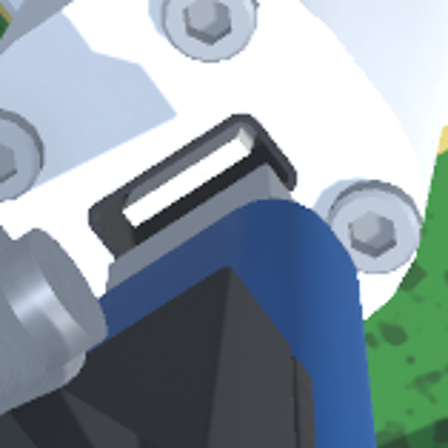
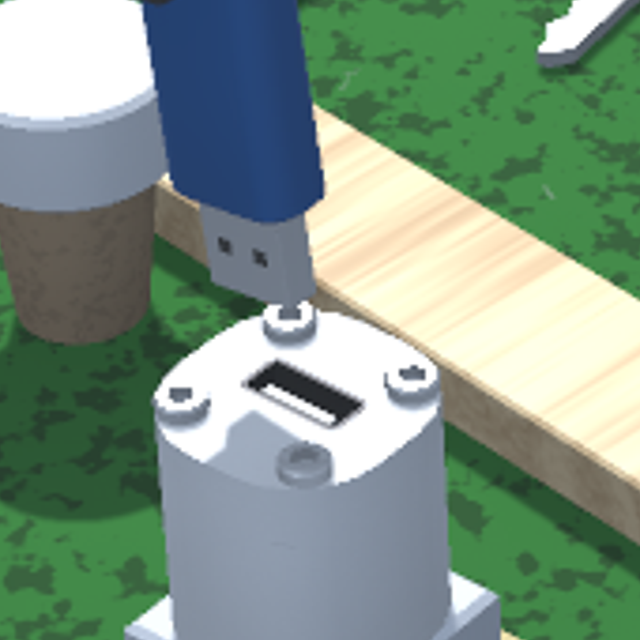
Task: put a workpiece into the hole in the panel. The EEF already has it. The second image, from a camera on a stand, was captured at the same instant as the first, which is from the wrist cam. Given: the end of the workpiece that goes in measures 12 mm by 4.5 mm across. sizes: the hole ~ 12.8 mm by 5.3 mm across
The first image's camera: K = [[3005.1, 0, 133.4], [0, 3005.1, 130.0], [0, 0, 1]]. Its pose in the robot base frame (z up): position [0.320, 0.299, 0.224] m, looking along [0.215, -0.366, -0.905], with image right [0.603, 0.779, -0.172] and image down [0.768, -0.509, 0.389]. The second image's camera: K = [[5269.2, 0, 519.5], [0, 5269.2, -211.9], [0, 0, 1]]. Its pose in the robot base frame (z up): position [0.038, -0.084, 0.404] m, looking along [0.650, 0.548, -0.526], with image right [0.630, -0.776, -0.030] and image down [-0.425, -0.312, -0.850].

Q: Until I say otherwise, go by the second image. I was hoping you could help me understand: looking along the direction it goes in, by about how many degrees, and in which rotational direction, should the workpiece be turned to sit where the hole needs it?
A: 2.1° counterclockwise
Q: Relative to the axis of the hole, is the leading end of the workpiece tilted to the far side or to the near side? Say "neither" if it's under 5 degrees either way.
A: near side
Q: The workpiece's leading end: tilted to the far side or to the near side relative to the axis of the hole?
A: near side
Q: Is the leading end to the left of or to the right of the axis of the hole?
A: left
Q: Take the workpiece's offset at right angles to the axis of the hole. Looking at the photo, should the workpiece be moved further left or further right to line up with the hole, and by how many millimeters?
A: Further right, 4 mm
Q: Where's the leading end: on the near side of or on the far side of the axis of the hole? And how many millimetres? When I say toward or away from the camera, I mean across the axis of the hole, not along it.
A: 2 mm to the far side
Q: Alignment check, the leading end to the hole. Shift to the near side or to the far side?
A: near side
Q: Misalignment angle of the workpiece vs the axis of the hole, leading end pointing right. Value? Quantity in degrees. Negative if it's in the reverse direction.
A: 4.6
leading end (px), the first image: (206, 241)
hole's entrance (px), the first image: (191, 198)
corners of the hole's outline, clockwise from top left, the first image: (92, 216), (244, 117), (292, 179), (139, 276)
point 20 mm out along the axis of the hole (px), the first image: (139, 335)
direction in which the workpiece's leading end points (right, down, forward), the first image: [0.03, -0.34, 0.94]
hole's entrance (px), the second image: (304, 394)
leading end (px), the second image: (264, 288)
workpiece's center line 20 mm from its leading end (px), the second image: (238, 126)
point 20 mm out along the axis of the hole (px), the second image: (294, 246)
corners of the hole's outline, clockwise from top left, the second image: (244, 384), (276, 360), (364, 404), (332, 428)
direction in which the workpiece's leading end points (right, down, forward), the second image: [0.12, 0.90, 0.41]
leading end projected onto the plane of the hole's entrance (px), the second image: (271, 383)
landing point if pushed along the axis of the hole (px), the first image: (236, 158)
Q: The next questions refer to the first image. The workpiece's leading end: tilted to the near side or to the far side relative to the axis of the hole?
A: far side
